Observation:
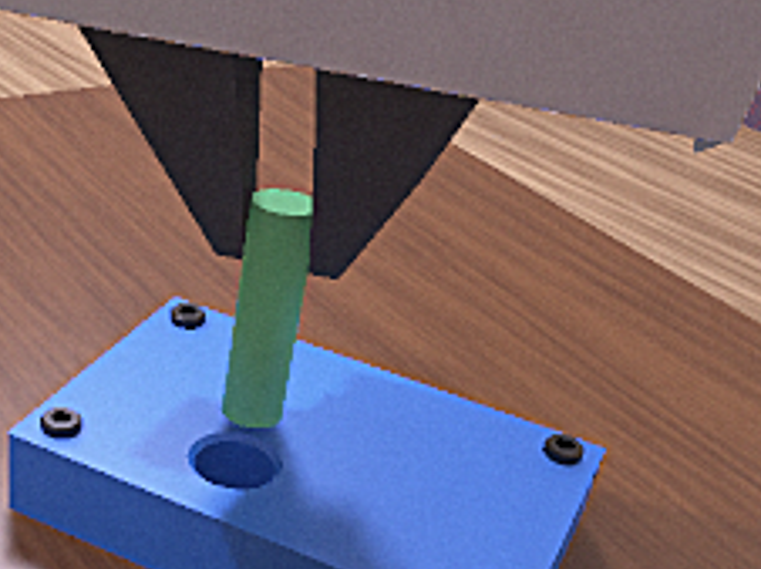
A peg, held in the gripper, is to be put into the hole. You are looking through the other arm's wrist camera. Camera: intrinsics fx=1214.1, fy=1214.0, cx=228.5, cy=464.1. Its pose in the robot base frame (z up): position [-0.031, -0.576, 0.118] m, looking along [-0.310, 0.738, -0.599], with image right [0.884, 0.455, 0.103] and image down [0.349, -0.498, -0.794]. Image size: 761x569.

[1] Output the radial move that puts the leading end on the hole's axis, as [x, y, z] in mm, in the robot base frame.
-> [2.1, -9.2, 0.0]
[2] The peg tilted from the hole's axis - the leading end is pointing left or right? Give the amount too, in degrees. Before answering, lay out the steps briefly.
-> Leading end at (251, 411)
30 mm back along its center line: (282, 222)
If it were straight, that would be at (277, 228)
The difference has a component of 4.2 px right
At about 7.43 px/mm, that's 4.2 / 7.43 = 0.6 mm
Its top leans asin(0.6 / 30) = 1° that way, so its leading end points left
Final answer: 1° left
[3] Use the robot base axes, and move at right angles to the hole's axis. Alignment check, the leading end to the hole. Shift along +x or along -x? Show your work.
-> Move right ≈ -1.5 mm, along [0.93, 0.38, 0.00]
Move to the far side ≈ -9.3 mm, along [-0.38, 0.93, 0.00]
x: -1.5 × 0.93 + -9.3 × -0.38 = 2.1 mm
Final answer: +x
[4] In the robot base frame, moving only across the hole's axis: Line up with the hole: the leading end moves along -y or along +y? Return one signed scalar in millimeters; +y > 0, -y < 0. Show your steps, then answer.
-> Move right ≈ -1.5 mm, along [0.93, 0.38, 0.00]
Move to the far side ≈ -9.3 mm, along [-0.38, 0.93, 0.00]
y: -1.5 × 0.38 + -9.3 × 0.93 = -9.2 mm
Final answer: -9.2
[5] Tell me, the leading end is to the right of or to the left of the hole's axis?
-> Right
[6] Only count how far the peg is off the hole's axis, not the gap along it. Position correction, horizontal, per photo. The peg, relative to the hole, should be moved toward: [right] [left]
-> Left
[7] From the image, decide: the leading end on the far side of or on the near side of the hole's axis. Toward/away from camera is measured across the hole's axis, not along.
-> Far side
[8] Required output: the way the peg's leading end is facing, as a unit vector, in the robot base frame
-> [0.01, -0.08, -1.00]
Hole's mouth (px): (234, 459)
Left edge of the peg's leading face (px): (221, 407)
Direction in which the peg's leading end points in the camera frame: [-0.13, 0.83, 0.54]
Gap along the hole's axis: 2.3 mm
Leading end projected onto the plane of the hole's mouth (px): (250, 424)
